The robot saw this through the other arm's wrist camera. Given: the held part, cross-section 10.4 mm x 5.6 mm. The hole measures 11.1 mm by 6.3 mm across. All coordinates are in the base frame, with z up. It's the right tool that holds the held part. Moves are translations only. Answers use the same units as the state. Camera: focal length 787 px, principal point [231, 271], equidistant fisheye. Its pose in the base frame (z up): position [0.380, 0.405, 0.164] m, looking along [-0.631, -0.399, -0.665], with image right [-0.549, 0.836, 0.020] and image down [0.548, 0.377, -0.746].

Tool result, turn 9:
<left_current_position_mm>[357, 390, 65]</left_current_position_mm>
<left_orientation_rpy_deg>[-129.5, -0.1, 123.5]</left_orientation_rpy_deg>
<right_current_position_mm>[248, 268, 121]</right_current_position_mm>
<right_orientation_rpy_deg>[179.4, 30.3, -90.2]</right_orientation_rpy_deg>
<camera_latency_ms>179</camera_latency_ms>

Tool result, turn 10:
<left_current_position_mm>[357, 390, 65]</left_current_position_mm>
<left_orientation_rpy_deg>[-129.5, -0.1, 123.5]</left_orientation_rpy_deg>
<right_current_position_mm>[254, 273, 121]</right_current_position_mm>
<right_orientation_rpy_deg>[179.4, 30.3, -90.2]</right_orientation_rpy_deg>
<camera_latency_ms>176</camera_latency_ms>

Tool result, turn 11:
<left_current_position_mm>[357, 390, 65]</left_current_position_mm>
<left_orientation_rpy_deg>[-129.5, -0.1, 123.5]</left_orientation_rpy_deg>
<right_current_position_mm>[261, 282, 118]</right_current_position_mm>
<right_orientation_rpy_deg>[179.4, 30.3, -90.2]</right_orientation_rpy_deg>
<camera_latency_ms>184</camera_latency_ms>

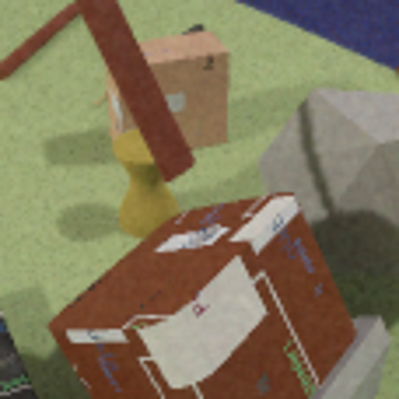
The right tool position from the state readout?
[261, 282, 118]
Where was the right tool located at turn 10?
[254, 273, 121]
